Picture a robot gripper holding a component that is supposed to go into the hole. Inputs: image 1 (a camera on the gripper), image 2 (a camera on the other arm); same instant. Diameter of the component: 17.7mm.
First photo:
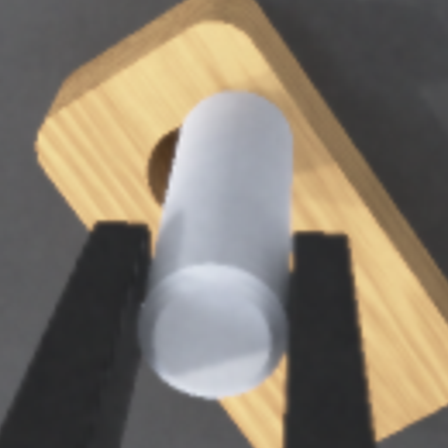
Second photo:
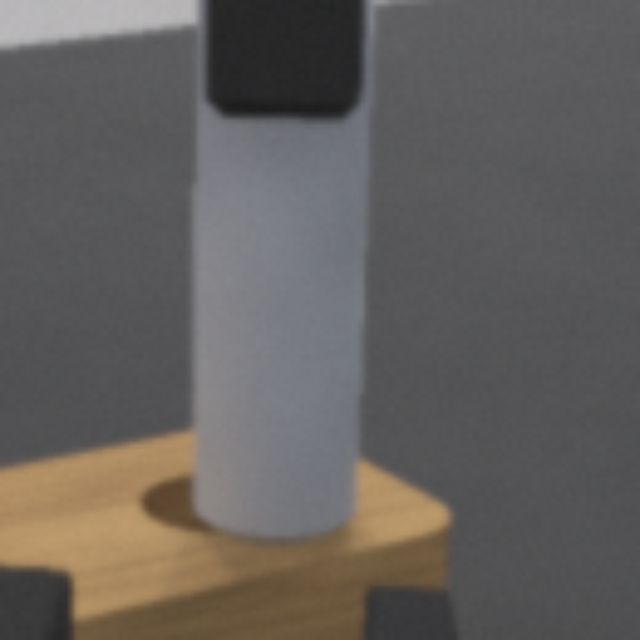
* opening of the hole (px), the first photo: (202, 174)
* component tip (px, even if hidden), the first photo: (236, 139)
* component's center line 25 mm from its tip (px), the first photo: (228, 204)
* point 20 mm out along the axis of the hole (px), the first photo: (192, 228)
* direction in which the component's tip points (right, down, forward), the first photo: [0.07, -0.34, 0.94]
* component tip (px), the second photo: (274, 521)
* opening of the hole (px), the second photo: (219, 502)
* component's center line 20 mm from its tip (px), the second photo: (278, 346)
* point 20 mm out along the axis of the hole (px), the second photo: (221, 331)
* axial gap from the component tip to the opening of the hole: 0.2 mm
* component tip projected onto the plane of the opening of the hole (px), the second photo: (274, 522)
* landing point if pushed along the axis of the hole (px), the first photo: (236, 138)

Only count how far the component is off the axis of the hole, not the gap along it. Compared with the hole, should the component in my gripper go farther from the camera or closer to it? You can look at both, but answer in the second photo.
It should go farther from the camera.

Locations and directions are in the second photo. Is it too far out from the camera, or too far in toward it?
Too far in toward the camera, 5.5 mm.

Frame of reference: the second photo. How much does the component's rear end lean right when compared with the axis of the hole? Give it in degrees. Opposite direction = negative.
0
